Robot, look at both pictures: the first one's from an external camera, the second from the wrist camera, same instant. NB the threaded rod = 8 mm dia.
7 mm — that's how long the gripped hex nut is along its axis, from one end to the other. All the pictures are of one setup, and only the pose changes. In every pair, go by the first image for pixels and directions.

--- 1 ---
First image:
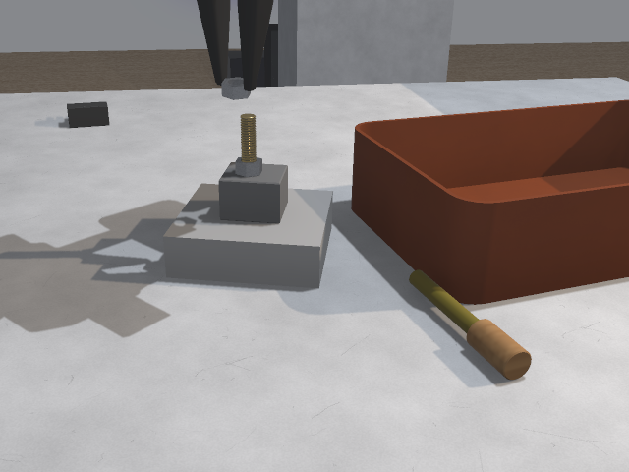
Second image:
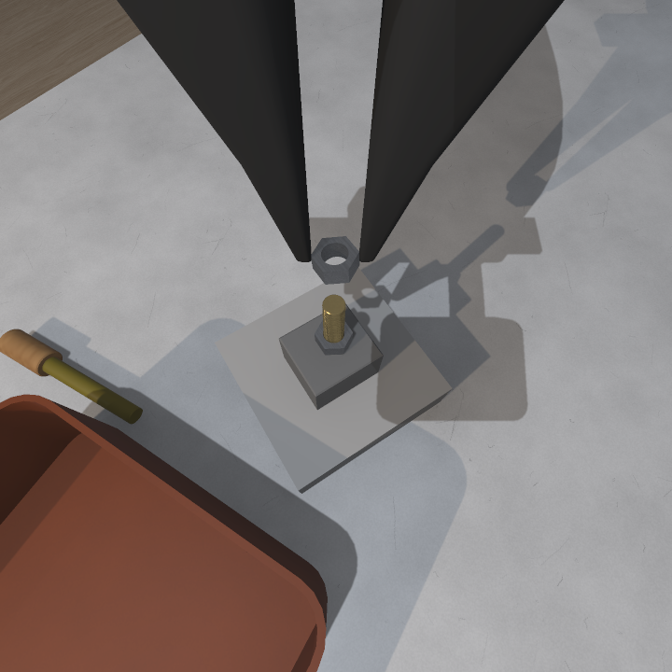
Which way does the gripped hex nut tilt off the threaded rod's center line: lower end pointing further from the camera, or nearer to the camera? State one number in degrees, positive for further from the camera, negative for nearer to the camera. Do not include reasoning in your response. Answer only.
+6
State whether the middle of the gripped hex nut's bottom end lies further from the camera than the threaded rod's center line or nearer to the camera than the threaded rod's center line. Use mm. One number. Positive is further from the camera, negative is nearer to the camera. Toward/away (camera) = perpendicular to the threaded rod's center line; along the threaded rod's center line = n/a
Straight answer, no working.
-4.6
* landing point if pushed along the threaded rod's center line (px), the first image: [237, 118]
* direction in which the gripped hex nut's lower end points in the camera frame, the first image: [-0.04, 0.86, 0.51]

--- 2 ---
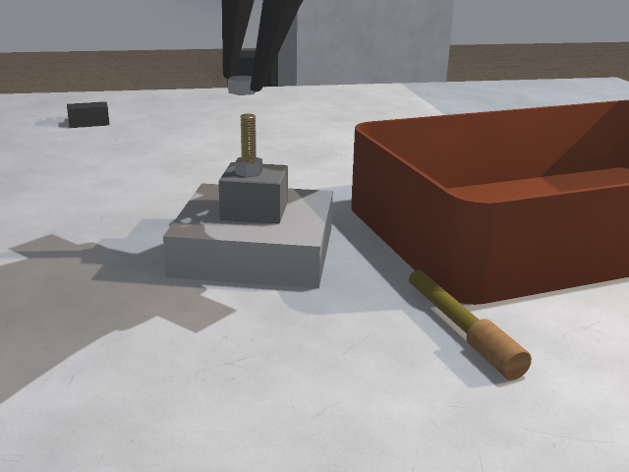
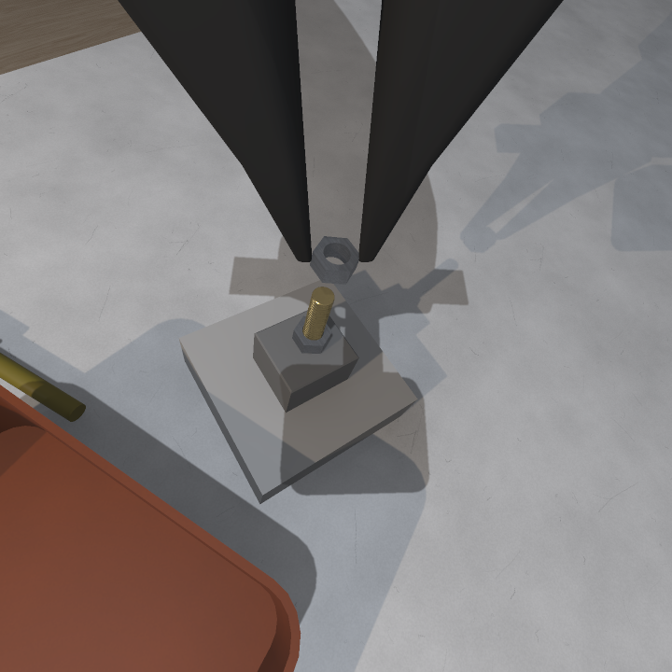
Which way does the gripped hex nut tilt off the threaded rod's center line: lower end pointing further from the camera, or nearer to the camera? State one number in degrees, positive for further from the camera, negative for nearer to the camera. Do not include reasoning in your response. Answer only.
0
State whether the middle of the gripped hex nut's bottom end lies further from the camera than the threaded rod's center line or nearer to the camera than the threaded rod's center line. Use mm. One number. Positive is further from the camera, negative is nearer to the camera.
-1.2
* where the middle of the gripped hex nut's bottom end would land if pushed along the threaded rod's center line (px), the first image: [243, 116]
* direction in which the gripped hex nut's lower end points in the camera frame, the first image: [-0.02, 0.91, 0.40]
